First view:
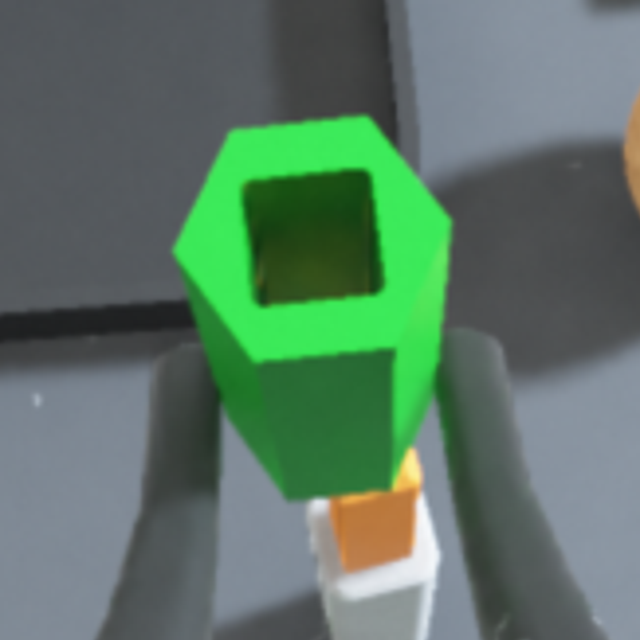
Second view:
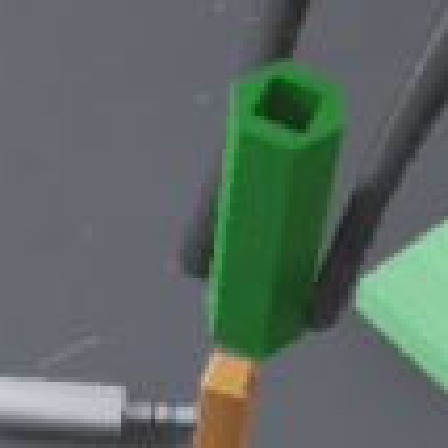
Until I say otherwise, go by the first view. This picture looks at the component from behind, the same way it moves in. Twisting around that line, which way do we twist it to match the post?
Counterclockwise.
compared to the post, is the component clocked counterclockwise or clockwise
clockwise
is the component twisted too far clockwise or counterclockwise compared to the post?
clockwise
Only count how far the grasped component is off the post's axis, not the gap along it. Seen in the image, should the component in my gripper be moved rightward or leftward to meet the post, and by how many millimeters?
Rightward, 2.5 mm
